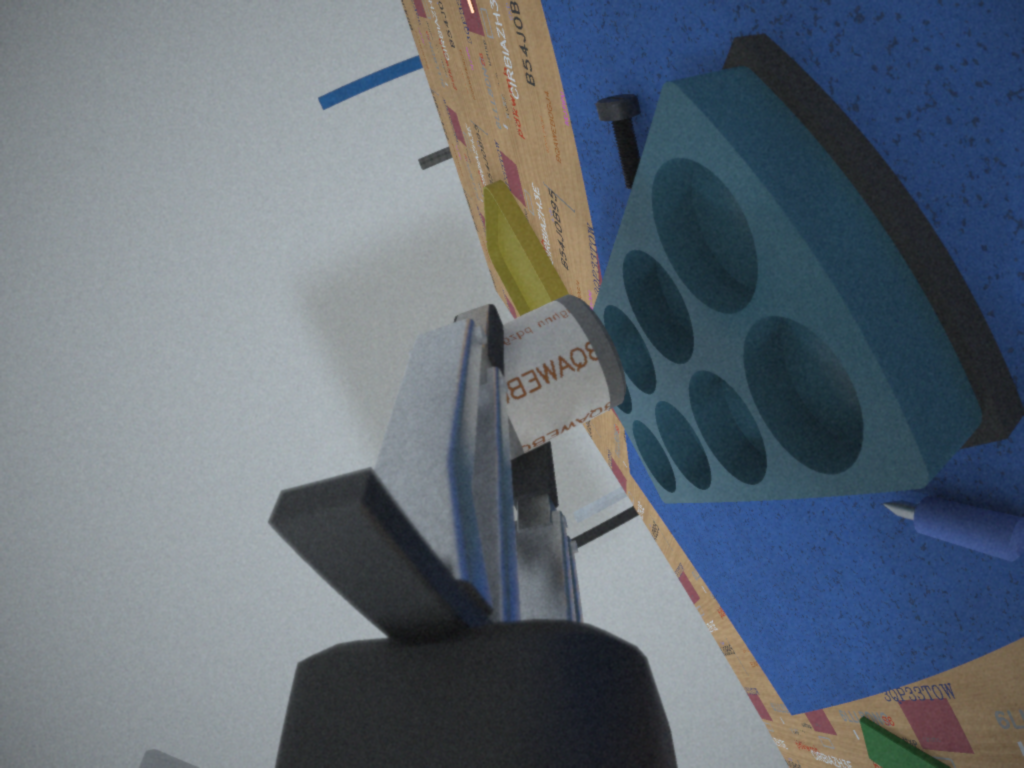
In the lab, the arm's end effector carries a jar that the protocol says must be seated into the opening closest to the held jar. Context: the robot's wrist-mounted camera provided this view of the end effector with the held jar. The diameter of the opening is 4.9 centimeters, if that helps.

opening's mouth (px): (656, 307)
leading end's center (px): (597, 347)
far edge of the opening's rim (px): (636, 318)
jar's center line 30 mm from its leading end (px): (524, 383)
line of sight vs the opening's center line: 66 degrees
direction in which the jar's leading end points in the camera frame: [0.89, -0.44, 0.08]
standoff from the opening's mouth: 30.4 mm
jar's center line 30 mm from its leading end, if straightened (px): (524, 383)
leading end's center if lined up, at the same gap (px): (589, 340)
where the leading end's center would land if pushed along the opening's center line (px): (664, 314)
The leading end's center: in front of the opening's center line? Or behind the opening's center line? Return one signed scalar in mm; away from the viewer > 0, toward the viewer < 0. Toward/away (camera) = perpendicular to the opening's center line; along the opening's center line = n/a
-4.7
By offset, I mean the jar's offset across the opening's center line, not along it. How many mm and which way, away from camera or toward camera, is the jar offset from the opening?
4.7 mm toward the camera.
